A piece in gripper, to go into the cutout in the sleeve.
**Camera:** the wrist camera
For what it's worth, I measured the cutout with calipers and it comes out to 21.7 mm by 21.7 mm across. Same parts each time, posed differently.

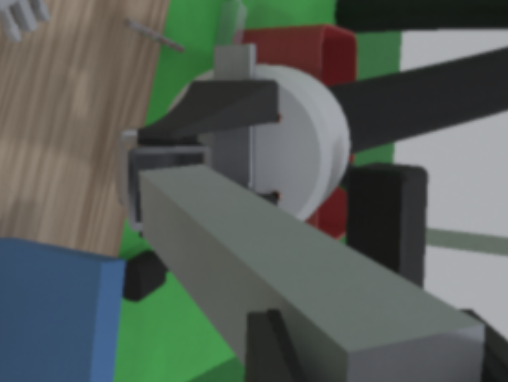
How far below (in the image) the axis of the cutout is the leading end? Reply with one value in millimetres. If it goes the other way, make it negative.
2
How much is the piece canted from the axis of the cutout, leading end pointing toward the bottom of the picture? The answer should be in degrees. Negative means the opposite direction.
-3

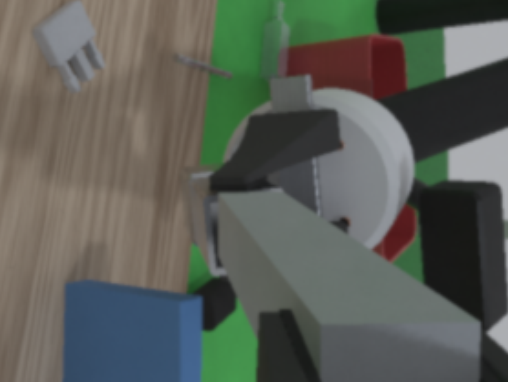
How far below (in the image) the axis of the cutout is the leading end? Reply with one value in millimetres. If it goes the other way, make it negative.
-5
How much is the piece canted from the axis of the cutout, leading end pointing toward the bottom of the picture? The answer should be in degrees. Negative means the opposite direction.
0

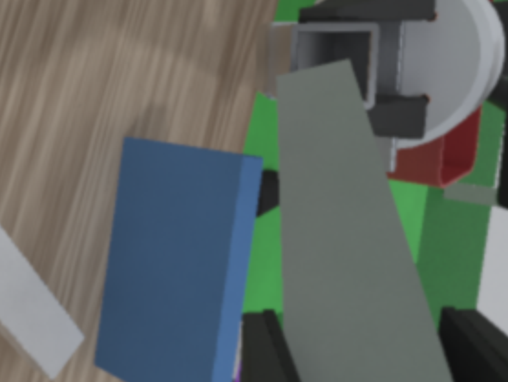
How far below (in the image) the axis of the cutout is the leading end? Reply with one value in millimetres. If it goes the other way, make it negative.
8
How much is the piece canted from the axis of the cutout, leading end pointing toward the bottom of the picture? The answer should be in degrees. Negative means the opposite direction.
-19
